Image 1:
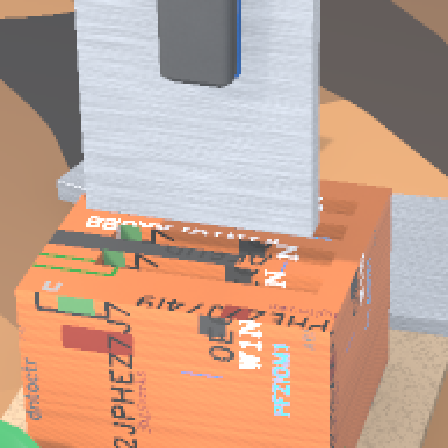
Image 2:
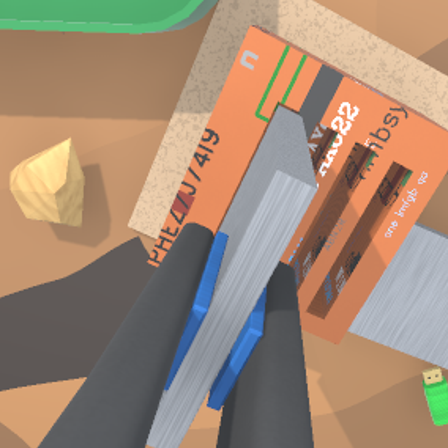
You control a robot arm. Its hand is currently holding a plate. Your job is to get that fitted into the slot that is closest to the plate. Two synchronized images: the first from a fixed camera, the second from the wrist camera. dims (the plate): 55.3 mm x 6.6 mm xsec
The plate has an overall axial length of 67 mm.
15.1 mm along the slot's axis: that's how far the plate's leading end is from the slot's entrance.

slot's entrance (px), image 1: [208, 271]
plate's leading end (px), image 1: [201, 216]
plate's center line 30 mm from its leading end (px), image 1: [198, 103]
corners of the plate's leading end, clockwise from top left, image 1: [95, 195], [318, 224], [311, 238], [86, 209]
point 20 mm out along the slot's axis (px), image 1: [206, 199]
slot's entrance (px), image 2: [247, 193]
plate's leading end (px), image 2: [244, 204]
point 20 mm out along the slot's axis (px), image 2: [242, 214]
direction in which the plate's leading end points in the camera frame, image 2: [-0.01, -0.41, 0.91]
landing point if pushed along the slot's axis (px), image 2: [248, 189]
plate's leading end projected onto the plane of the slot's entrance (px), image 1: [203, 271]
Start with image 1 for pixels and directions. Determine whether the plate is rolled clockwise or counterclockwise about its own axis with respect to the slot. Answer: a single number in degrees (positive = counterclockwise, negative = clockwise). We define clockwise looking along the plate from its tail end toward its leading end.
0
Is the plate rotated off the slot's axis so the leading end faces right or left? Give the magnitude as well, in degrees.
0°
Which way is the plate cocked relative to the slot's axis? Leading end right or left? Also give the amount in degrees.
0°
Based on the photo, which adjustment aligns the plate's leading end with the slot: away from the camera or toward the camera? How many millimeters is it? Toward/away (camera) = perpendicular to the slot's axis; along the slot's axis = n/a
0 mm
